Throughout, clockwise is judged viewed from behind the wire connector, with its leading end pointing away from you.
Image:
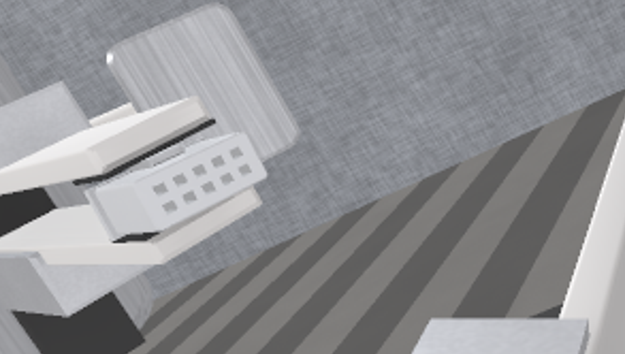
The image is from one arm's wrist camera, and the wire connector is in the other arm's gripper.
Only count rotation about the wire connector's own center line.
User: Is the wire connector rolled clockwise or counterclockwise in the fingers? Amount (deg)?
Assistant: counterclockwise, 3°
